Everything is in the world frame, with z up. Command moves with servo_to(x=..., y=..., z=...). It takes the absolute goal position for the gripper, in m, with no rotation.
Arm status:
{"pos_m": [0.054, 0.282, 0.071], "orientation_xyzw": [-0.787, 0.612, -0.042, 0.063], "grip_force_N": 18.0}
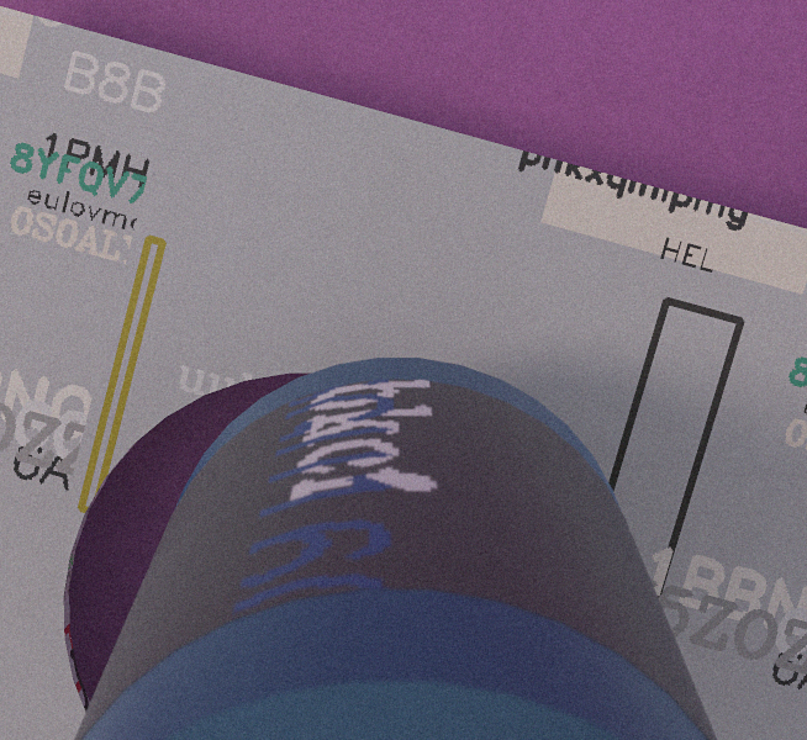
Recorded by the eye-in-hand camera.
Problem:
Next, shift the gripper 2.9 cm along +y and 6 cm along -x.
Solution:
servo_to(x=-0.006, y=0.311, z=0.071)
